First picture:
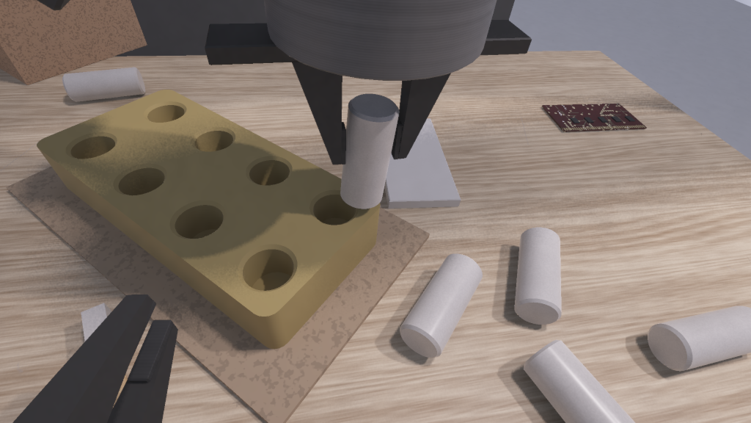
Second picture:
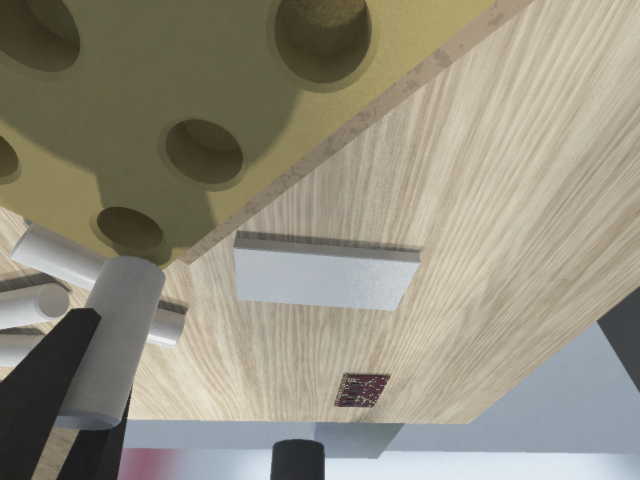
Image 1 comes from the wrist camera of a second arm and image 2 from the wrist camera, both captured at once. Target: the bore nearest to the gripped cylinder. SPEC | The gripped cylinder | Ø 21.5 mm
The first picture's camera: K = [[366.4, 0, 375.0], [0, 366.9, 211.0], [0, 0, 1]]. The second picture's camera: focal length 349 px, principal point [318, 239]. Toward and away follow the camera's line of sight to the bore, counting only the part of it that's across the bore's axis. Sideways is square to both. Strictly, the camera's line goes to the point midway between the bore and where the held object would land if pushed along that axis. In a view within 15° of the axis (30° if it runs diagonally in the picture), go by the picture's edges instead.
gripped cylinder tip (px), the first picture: [361, 195]
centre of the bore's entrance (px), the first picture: [334, 206]
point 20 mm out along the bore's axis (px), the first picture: [333, 177]
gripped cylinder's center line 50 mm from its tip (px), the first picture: [373, 108]
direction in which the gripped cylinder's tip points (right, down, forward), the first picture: [-0.13, 0.70, 0.71]
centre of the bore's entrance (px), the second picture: [128, 233]
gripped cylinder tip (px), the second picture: [136, 270]
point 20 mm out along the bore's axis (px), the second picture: [105, 278]
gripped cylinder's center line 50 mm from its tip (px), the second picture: [79, 417]
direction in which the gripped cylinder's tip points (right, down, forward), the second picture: [0.00, -0.78, 0.63]
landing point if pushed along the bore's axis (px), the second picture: [142, 257]
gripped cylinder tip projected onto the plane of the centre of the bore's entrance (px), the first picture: [360, 204]

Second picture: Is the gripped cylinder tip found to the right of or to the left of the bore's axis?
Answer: right

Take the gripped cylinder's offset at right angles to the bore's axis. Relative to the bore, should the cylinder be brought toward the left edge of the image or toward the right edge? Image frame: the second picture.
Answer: It should be brought toward the left edge.

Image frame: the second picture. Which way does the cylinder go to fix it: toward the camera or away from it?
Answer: Toward the camera, 11 mm.

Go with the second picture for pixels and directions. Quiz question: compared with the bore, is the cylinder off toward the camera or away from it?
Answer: Away from it

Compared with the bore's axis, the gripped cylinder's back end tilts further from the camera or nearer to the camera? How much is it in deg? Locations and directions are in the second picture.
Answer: further, 3.2 degrees

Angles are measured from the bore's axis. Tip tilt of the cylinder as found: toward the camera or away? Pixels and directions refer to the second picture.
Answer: As found, the tip is tilted 3.2° toward the camera.

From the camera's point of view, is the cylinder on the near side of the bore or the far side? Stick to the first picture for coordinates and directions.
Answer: The far side.

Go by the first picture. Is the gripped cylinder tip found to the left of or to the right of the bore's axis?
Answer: right

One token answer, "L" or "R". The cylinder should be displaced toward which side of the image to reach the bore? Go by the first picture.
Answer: L
